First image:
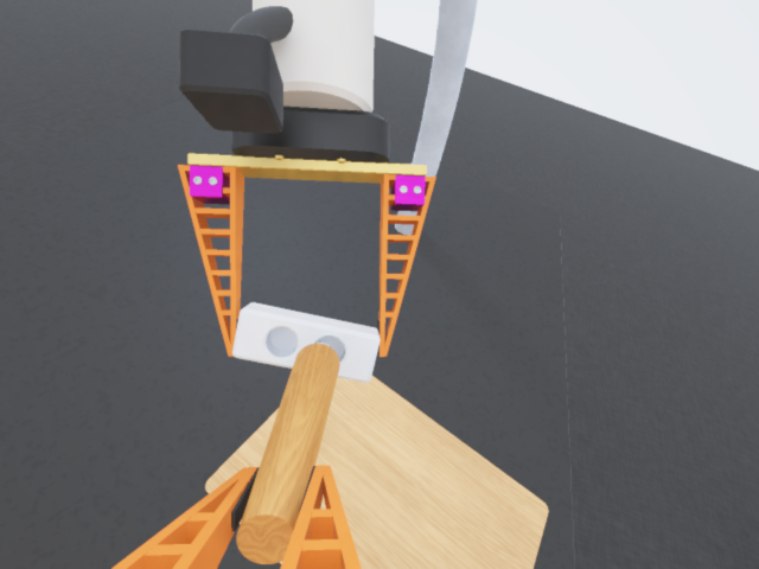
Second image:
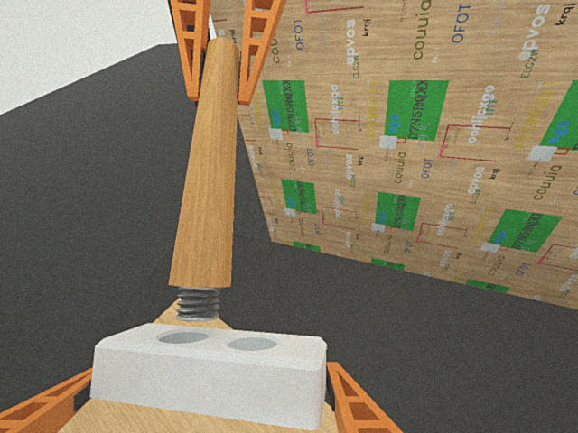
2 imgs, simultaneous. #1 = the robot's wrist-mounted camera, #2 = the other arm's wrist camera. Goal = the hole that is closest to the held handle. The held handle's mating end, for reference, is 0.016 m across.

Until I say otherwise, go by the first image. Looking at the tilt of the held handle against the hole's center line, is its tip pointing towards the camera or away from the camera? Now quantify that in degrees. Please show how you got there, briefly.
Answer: Tip at [320, 355]
50 mm back along its center line: [306, 402]
If it were straight, that would be at [308, 396]
The difference has a component of 6.4 px away from the camera
At about 2.34 px/mm, that's 6.4 / 2.34 = 2.7 mm
Its rear end leans asin(2.7 / 50) = 3° that way, so its tip points towards the camera
Answer: Towards, 3°
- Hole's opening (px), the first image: [329, 352]
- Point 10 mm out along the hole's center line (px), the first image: [327, 358]
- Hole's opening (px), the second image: [184, 335]
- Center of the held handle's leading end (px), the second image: [197, 318]
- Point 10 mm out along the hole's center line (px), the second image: [186, 307]
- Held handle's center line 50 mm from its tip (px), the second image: [209, 189]
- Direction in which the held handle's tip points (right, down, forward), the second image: [-0.04, 0.98, -0.18]
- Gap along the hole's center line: 6.4 mm
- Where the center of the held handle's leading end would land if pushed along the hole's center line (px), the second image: [196, 335]
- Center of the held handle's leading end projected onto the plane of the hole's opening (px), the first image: [321, 351]
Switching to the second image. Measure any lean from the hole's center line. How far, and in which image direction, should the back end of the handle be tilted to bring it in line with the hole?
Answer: 2° to the left
